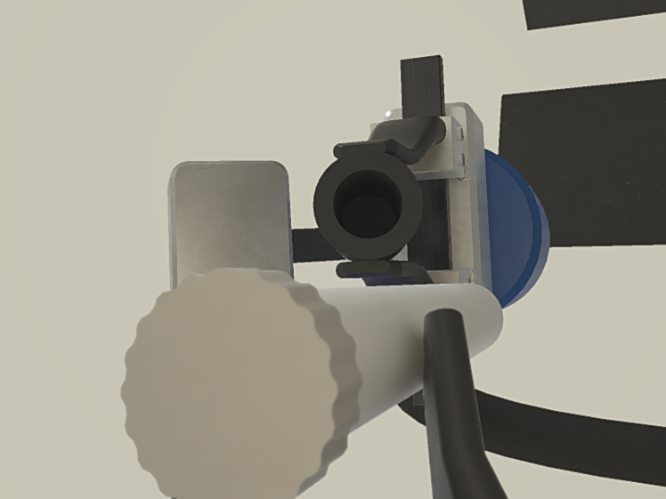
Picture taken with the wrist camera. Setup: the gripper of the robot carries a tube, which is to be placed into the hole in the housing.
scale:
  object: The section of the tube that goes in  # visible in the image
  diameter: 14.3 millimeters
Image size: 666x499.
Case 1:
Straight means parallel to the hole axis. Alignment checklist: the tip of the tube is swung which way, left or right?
right
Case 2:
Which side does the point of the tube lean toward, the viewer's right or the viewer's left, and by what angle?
The viewer's right, 18°
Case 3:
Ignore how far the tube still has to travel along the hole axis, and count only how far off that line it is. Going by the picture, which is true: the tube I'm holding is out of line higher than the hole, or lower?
lower
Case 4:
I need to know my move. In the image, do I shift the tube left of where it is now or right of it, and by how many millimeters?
Left of it, 21.2 mm
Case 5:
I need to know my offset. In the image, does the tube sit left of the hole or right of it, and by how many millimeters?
Right of it, 21.2 mm
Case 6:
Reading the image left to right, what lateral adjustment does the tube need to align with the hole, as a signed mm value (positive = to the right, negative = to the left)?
-21.2 mm
